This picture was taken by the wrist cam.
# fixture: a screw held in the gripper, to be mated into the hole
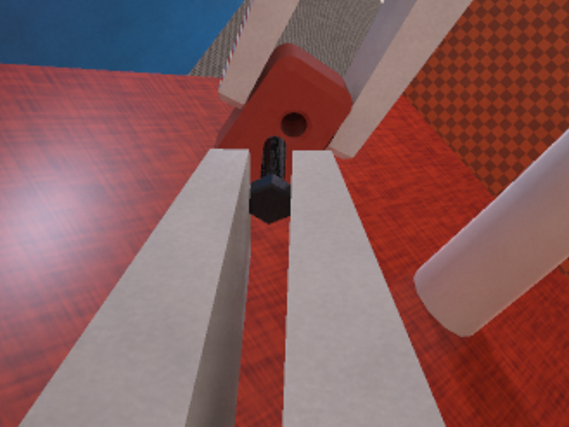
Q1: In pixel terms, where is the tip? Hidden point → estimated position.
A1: (275, 145)
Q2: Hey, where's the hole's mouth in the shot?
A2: (294, 126)
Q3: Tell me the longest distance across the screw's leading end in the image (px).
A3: 23 px
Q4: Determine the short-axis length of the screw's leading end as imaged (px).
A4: 21 px
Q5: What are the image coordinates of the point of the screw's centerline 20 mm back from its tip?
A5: (270, 203)
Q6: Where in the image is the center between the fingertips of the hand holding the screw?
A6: (271, 197)
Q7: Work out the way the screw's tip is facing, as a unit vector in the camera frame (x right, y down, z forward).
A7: [0.01, -0.43, 0.90]
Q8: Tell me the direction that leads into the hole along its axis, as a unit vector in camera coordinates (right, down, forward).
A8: [-0.04, -0.32, 0.95]
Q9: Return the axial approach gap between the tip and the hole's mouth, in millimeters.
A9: 14.8 mm
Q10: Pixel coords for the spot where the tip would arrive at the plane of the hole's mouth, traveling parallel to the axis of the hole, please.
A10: (274, 121)
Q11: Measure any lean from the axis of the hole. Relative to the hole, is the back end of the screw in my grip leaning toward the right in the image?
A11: No
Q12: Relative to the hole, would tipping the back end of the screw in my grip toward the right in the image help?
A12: Yes
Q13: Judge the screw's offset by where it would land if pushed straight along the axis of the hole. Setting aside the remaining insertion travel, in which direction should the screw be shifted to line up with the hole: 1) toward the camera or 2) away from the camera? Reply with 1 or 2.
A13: 2
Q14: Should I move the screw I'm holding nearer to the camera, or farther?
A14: I should move it farther.
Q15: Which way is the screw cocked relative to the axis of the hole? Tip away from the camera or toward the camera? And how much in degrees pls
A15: toward, 7°
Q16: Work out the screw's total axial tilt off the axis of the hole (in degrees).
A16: 7°
